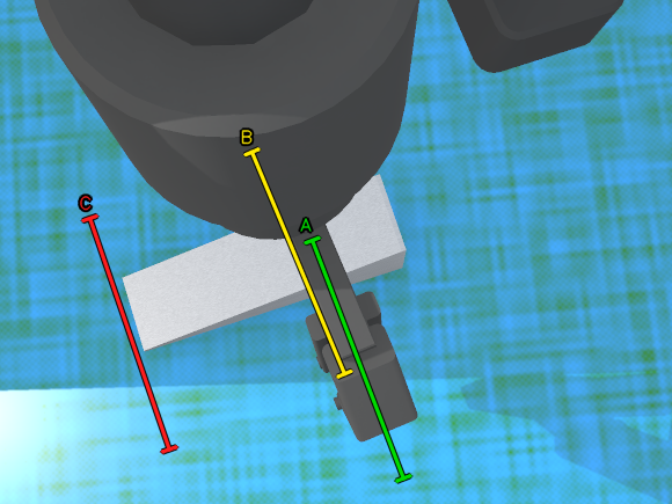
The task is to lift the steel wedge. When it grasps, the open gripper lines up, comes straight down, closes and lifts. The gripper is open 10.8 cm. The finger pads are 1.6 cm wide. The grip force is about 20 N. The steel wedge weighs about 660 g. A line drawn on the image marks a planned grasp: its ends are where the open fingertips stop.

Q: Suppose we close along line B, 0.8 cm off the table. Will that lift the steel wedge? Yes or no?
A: Yes
